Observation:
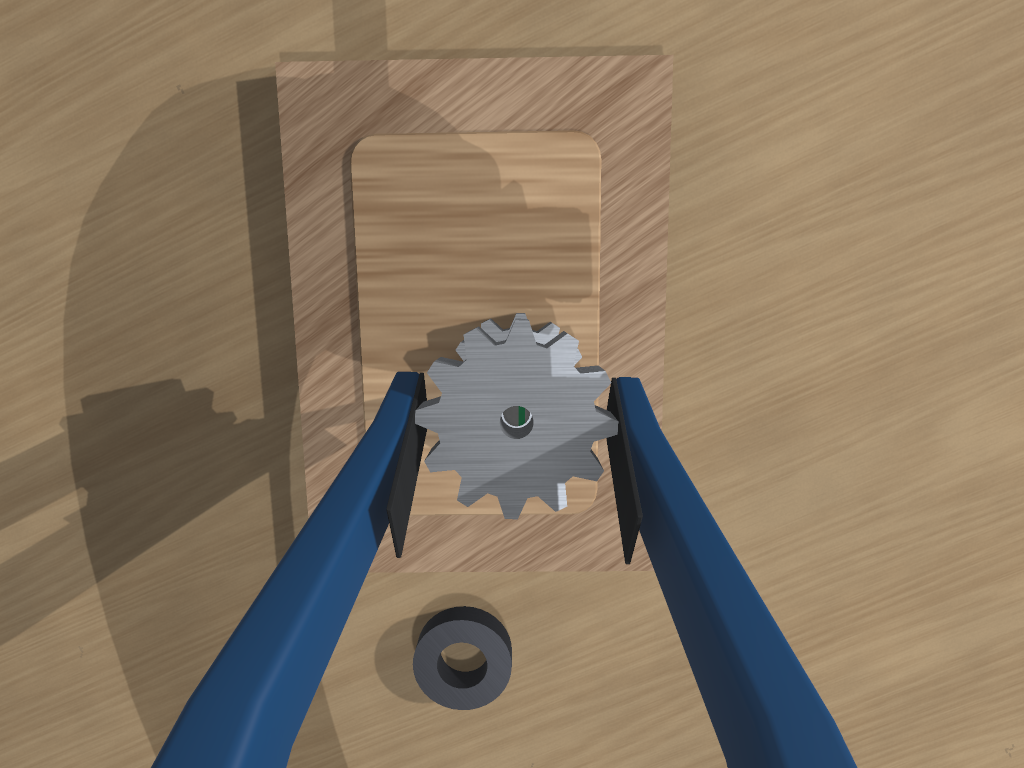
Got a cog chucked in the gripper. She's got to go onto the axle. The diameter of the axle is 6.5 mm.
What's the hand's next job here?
It's lined up and straight, so slide it straight on.
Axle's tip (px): (516, 413)
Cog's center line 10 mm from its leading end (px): (516, 421)
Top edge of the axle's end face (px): (516, 403)
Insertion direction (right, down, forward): [0.01, -0.16, 0.99]
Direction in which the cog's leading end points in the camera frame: [0.01, -0.15, 0.99]
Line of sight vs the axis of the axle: 12.1°
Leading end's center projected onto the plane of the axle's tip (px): (516, 412)
